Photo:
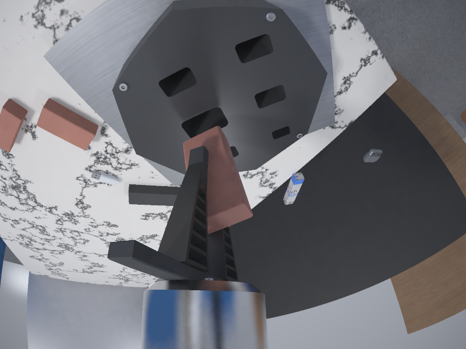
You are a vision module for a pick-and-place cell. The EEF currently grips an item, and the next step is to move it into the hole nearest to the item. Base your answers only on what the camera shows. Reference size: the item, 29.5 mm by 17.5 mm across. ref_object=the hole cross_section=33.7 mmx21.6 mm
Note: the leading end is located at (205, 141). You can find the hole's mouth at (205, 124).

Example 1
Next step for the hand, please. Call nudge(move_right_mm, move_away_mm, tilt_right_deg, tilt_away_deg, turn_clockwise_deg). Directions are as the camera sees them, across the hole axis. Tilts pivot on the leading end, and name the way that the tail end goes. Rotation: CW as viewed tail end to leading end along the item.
nudge(2.0, -0.9, -2, 4, 0)
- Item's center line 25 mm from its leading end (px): (211, 166)
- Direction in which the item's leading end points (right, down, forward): [-0.23, -0.73, 0.64]
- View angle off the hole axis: 40°
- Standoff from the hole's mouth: 18.6 mm
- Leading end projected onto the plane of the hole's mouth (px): (202, 125)
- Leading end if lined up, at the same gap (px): (207, 140)
